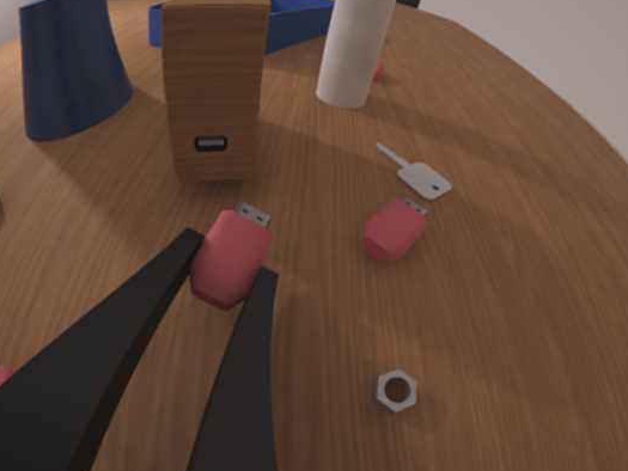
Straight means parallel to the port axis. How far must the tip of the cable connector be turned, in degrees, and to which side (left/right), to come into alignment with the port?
27 degrees, left
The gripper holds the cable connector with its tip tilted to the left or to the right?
The tip is tilted to the right.
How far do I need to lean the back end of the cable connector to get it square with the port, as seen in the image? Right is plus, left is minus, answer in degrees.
27°
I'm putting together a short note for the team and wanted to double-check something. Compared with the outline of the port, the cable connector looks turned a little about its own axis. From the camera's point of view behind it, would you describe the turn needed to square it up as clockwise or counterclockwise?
Counterclockwise
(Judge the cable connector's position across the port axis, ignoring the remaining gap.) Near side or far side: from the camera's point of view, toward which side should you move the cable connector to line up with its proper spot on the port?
Near side
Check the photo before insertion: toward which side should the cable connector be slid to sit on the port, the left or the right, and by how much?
The left, 17.1 mm
